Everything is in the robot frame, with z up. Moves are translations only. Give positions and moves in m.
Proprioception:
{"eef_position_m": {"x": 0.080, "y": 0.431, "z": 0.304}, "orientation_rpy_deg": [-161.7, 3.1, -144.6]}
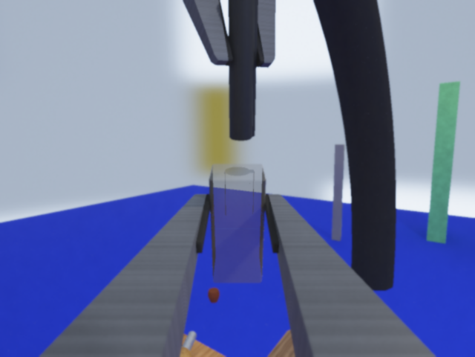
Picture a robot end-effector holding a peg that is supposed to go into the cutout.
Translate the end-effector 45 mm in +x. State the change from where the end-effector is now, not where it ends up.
{"x": 0.045, "y": 0.000, "z": 0.000}
